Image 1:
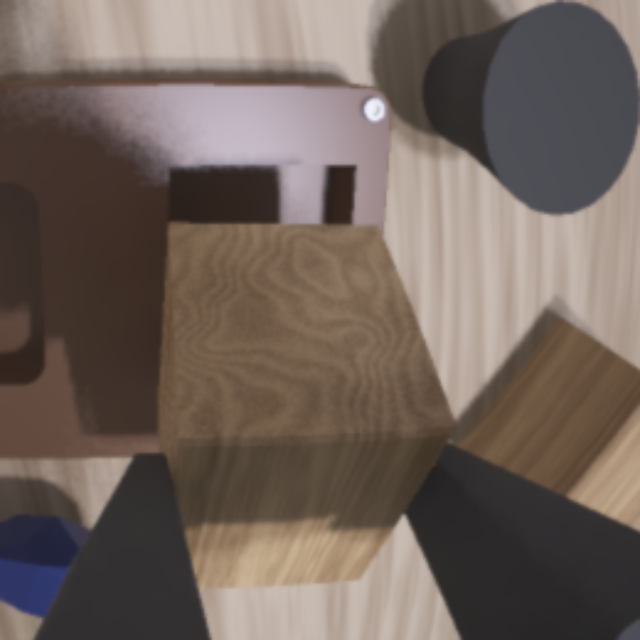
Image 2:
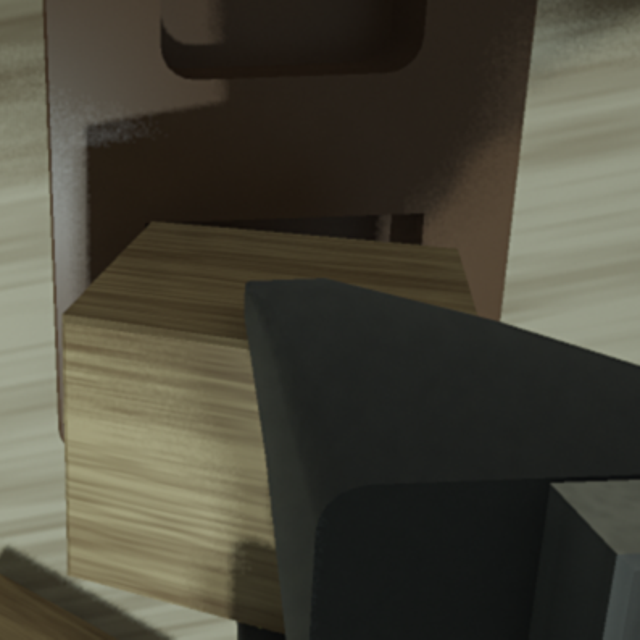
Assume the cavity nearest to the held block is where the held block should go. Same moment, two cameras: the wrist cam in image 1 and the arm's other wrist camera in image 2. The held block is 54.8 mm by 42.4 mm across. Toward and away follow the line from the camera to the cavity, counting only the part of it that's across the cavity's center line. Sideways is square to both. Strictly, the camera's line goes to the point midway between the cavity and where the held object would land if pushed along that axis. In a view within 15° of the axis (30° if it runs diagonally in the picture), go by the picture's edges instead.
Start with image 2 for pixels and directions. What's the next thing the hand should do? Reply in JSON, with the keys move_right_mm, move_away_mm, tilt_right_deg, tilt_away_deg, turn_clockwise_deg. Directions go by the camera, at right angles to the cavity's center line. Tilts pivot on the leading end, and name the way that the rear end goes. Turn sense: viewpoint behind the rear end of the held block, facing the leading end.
{"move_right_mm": 0.4, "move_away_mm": 4.9, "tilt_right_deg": 17, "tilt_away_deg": 15, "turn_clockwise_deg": 0}

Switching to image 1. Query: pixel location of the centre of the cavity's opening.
(260, 283)

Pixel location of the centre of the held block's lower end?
(258, 320)

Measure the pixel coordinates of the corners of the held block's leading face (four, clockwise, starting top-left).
(172, 224), (372, 225), (322, 393), (161, 395)

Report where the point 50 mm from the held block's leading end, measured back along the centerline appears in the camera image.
(289, 522)

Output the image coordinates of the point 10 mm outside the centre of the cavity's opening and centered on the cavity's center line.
(270, 298)

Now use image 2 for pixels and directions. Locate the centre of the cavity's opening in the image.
(280, 319)

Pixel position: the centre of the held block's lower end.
(291, 338)

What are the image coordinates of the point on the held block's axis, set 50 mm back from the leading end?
(253, 486)

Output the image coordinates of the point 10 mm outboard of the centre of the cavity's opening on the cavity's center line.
(295, 341)

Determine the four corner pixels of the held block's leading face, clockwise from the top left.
(157, 224), (451, 251), (435, 461), (157, 411)

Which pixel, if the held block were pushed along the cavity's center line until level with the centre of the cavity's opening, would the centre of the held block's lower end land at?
(268, 302)

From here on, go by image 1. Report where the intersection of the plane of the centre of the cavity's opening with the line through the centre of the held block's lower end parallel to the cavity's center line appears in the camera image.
(243, 295)

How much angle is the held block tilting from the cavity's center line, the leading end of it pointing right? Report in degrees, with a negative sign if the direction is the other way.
3

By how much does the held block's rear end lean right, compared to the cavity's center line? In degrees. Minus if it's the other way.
-3

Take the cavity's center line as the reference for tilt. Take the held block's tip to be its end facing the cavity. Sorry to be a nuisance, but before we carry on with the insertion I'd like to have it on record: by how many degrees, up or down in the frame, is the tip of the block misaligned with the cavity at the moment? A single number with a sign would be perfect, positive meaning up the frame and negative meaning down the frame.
+23°

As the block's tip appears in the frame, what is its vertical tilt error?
Tip tilted up
